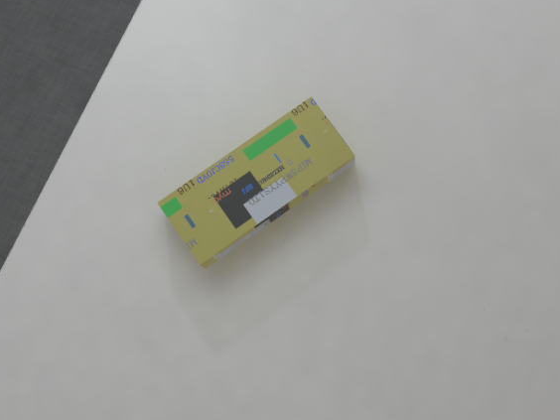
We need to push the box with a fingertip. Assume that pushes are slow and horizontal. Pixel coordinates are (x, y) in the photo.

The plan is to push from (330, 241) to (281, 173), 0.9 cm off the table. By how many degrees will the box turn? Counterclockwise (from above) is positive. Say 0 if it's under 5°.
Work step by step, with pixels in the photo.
In the photo, it goes mostly up.
The center of mass is at (258, 182).
The push's line passes right of the center of mass.
Pushing up, right of the center of mass, turns it counterclockwise.
Answer: 22
